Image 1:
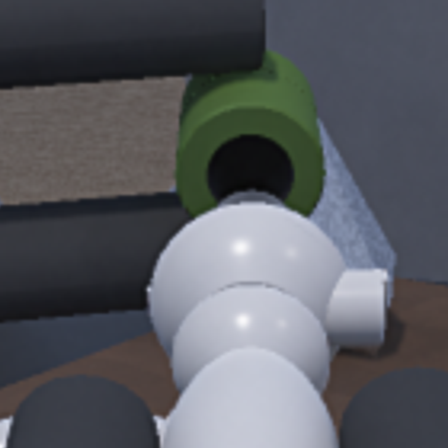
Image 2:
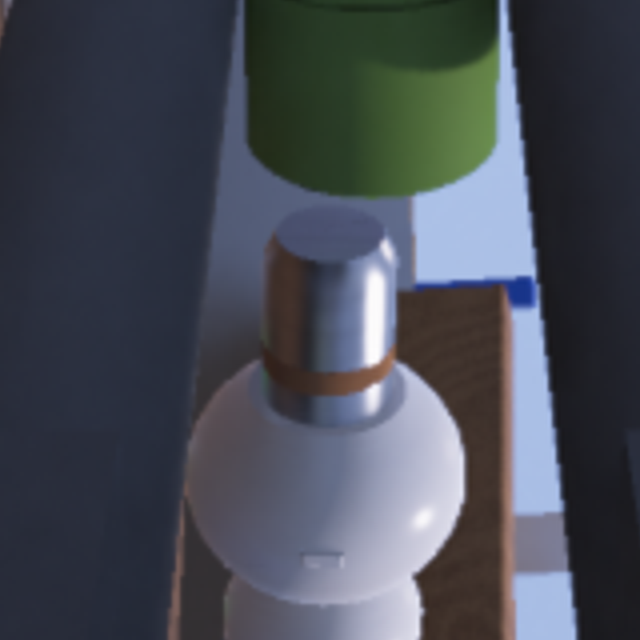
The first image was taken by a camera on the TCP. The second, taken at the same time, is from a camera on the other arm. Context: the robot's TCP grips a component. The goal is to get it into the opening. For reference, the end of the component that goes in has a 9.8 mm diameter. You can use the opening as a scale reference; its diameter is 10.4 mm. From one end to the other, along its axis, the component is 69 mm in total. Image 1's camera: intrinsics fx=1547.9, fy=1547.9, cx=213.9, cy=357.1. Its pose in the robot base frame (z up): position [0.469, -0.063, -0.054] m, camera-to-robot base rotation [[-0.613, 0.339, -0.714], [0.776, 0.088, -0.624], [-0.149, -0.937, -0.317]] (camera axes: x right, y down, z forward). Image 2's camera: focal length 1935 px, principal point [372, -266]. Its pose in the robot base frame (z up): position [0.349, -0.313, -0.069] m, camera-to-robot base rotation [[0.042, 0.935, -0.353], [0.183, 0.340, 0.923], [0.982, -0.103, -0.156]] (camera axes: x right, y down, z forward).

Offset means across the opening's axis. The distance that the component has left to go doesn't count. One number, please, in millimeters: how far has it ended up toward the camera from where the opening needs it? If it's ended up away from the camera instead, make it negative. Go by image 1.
-3.0 mm
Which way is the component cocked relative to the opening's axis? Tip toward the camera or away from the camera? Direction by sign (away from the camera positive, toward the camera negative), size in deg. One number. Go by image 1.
-1
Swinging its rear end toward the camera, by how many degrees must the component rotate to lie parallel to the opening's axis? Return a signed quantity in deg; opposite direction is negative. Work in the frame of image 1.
+1
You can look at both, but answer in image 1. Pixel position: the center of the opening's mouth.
[250, 176]
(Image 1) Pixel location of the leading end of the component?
[251, 224]
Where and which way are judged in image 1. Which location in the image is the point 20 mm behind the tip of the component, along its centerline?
[251, 301]
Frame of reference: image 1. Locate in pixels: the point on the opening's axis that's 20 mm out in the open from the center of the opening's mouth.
[252, 241]
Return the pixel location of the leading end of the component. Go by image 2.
[330, 233]
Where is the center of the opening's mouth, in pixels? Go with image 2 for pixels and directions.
[372, 137]
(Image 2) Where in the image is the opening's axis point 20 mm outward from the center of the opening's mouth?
[372, 379]
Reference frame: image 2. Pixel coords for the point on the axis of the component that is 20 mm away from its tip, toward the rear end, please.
[325, 469]
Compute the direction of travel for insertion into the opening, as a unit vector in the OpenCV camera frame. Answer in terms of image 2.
[0.00, -0.96, -0.29]
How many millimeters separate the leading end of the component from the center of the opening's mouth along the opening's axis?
7.7 mm
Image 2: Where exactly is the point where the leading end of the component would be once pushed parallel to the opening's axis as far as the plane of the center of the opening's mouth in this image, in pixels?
[330, 137]
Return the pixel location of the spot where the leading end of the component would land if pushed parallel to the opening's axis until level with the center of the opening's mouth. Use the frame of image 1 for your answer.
[250, 199]
